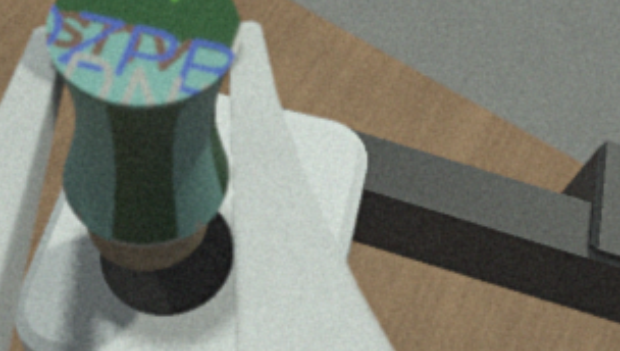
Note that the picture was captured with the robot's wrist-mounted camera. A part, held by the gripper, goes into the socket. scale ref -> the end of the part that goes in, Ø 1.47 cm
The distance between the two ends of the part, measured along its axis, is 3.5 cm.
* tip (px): [147, 219]
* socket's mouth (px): [167, 251]
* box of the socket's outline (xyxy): [101, 193, 232, 314]
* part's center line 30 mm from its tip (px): [145, 62]
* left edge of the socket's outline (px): [101, 259]
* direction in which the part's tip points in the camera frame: [-0.08, 0.68, 0.72]
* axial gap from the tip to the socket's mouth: 8.9 mm
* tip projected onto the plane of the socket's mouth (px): [151, 251]
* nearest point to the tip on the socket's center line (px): [164, 219]
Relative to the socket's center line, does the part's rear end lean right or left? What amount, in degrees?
right, 3 degrees
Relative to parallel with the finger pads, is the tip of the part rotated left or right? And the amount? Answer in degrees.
left, 3 degrees
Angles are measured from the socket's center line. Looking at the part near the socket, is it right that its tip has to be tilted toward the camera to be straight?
No
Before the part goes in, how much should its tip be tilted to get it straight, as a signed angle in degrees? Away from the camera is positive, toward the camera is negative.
+5°
